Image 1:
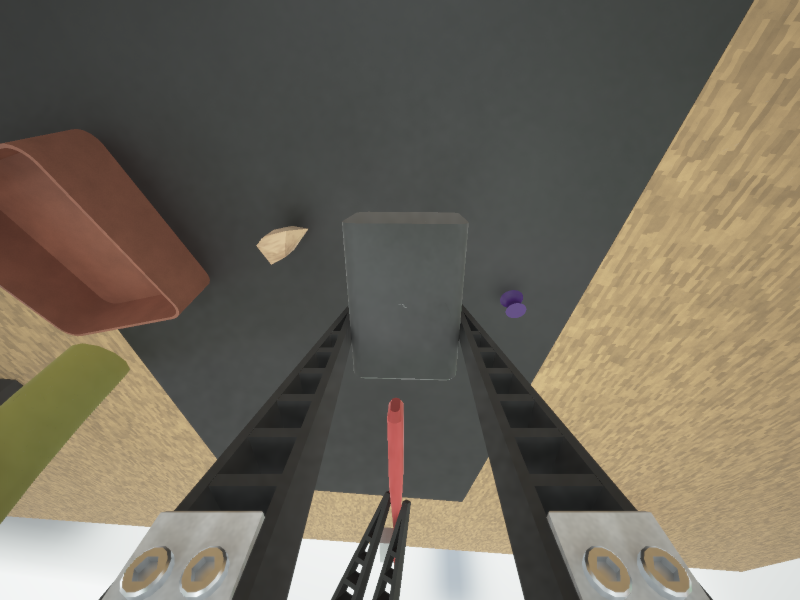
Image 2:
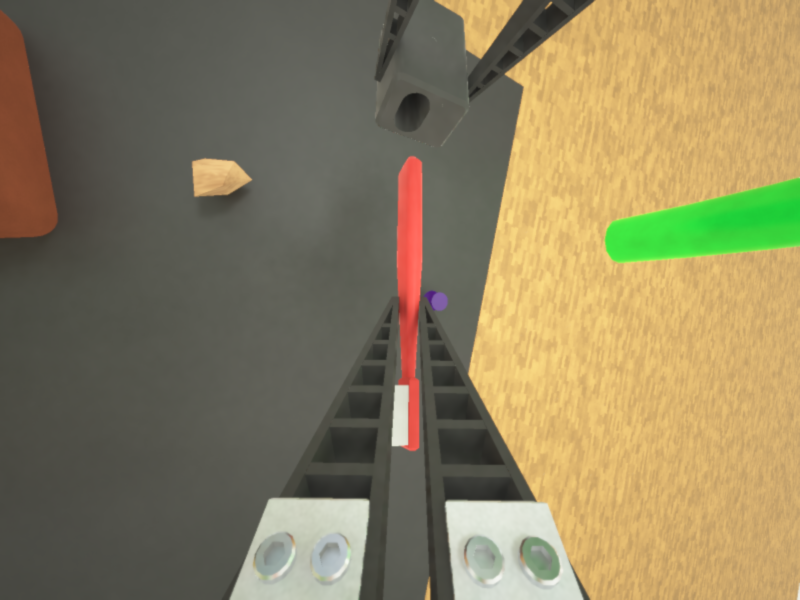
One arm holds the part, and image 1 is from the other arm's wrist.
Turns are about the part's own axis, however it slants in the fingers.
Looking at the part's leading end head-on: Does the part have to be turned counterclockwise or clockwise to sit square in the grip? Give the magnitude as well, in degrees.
25 deg clockwise
